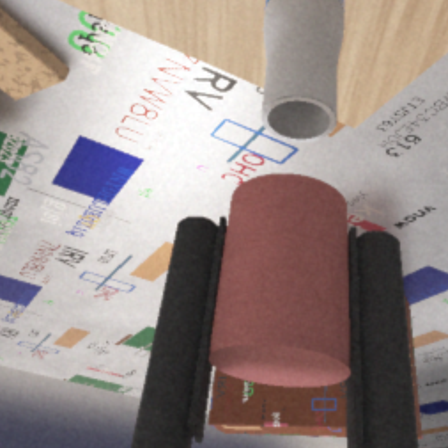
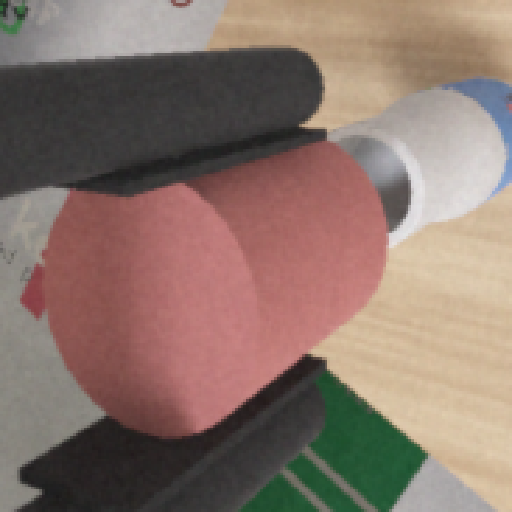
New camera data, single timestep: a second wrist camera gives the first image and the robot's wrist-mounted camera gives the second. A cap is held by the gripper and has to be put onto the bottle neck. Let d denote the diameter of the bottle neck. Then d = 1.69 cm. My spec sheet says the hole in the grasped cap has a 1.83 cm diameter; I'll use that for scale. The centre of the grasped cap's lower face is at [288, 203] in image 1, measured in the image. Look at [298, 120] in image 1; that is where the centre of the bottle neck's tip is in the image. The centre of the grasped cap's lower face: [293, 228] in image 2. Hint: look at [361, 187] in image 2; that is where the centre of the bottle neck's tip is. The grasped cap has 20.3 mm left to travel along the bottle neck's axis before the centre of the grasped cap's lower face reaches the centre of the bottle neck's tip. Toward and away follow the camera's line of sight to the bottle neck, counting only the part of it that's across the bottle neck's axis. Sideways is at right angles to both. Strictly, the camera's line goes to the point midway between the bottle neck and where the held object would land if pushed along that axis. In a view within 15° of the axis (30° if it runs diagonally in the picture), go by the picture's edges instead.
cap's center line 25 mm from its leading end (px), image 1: [280, 340]
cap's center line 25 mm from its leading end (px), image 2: [168, 288]
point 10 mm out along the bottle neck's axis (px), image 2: [330, 201]
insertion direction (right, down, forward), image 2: [0.54, -0.03, 0.84]
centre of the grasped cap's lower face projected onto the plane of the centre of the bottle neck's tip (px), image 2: [361, 195]
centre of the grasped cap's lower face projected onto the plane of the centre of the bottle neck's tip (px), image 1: [293, 120]
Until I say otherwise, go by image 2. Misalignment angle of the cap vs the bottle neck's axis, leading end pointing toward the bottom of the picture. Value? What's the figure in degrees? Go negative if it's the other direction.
0
